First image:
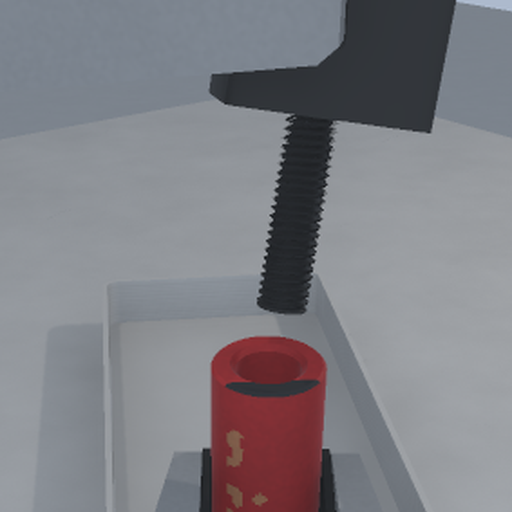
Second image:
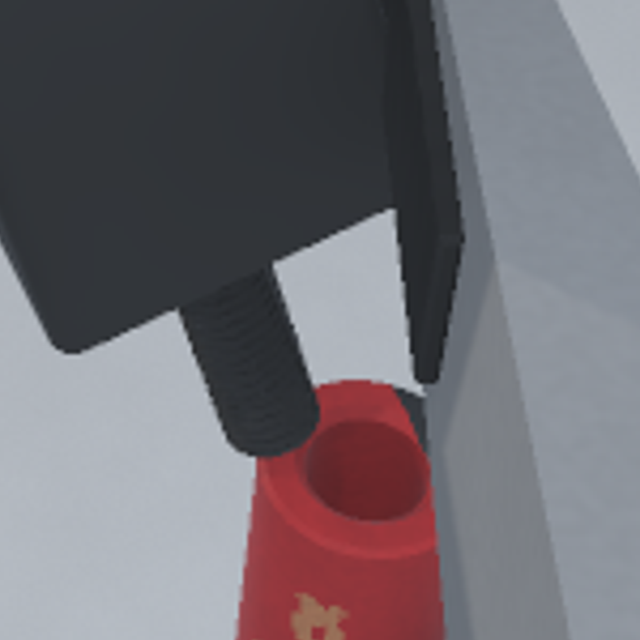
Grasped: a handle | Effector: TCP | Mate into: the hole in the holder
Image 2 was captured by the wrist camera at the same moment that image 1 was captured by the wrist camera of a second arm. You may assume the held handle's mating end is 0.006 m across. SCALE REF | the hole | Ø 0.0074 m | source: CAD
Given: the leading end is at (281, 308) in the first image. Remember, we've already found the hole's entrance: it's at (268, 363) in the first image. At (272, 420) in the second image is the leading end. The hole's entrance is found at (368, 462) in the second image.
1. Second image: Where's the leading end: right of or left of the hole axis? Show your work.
Leading end at (272, 420), hole at (368, 462)
Gap along the axis ≈ 3.8 mm
Pushed straight in, it lands at (267, 461)
Its miss has a component of 100.3 px left
Scale that way ≈ 17.14 px/mm
Offset = 100.3 / 17.14 = 5.9 mm
Answer: Left
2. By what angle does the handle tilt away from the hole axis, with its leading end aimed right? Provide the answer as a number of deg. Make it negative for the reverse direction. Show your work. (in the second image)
Leading end at (272, 420)
30 mm back along its center line: (138, 43)
If it were straight, that would be at (318, 52)
The difference has a component of 180.5 px left
At about 19.38 px/mm, that's 180.5 / 19.38 = 9.3 mm
Its back end leans asin(9.3 / 30) = 18° that way, so its leading end points right
Answer: 18
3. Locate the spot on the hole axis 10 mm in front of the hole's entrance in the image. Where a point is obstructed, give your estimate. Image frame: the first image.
(270, 283)
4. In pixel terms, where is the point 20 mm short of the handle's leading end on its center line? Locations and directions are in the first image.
(310, 131)
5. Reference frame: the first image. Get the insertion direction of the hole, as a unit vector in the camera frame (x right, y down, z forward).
[0.00, 0.83, 0.56]
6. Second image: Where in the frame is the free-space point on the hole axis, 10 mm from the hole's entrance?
(386, 353)
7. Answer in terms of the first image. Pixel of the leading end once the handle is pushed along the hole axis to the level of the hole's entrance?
(280, 337)
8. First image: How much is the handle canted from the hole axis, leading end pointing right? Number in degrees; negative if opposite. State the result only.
-7
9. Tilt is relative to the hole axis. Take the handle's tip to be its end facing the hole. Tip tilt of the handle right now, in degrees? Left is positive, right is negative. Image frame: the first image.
+7°
